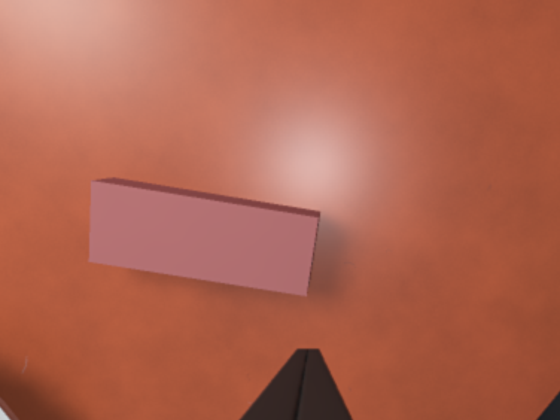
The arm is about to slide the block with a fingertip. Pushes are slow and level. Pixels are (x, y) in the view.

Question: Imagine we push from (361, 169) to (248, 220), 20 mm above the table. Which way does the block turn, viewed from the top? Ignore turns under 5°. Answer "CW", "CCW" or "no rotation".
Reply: CW
